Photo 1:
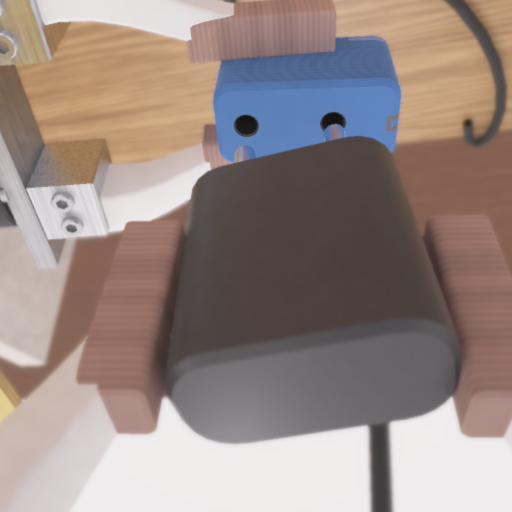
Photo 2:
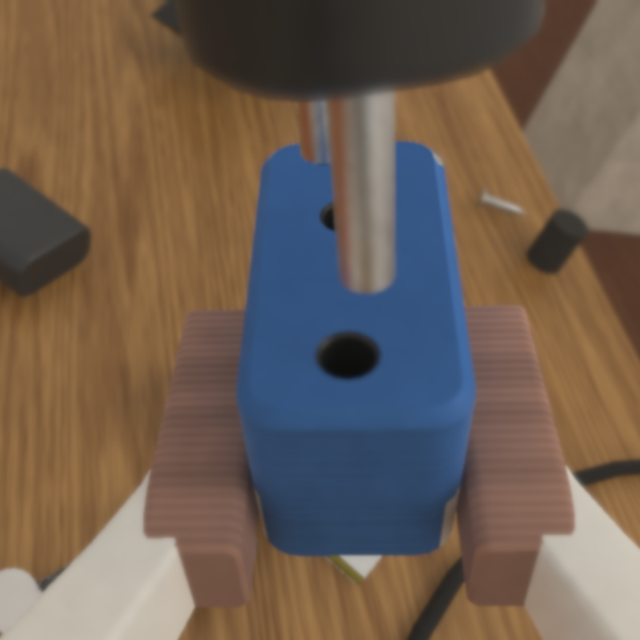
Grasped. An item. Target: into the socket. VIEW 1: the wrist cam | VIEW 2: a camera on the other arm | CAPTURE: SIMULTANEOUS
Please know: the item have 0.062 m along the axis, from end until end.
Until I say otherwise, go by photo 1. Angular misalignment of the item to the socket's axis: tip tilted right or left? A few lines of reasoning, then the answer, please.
Tip at [289, 143]
50 mm back along its center line: [306, 322]
If it were straight, that would be at [285, 329]
The difference has a component of 20.2 px right
At about 6.99 px/mm, that's 20.2 / 6.99 = 2.9 mm
Its rear end leans asin(2.9 / 50) = 3° that way, so its tip points left
Final answer: left
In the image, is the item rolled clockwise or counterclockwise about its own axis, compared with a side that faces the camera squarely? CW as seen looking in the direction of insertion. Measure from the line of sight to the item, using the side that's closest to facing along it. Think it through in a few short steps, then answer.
Across its tip, its midline runs from [235, 155] to [343, 130]
Square to the camera, that would run from [234, 149] to [344, 136]
So it's rolled about 8° counterclockwise
Final answer: counterclockwise
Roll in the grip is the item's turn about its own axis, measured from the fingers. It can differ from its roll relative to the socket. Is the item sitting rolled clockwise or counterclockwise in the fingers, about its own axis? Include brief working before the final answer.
Across its tip, its midline runs from [235, 155] to [343, 130]
Square in the fingers, that would run from [233, 146] to [344, 139]
So it's rolled about 11° counterclockwise
Final answer: counterclockwise
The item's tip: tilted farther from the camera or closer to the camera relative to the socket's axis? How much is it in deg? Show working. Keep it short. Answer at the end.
If it were straight, the item would be seen about 32° from end-on
It's seen about 30° from end-on
Its rear end leans 32 - 30 = 2° closer to the camera, so its tip points farther from the camera
Final answer: farther, 2°
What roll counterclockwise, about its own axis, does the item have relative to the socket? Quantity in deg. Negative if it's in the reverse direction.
11
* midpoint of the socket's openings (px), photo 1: [289, 124]
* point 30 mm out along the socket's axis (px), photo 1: [287, 210]
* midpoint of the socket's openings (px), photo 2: [347, 279]
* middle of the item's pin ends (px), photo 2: [343, 211]
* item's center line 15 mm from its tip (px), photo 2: [332, 34]
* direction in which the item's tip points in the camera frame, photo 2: [0.06, 0.69, 0.72]
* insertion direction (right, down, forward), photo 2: [0.03, 0.65, 0.76]
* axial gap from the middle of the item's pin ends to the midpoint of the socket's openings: 7.8 mm
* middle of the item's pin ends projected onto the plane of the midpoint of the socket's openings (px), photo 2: [345, 279]
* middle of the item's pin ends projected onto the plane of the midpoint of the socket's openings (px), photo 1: [289, 123]
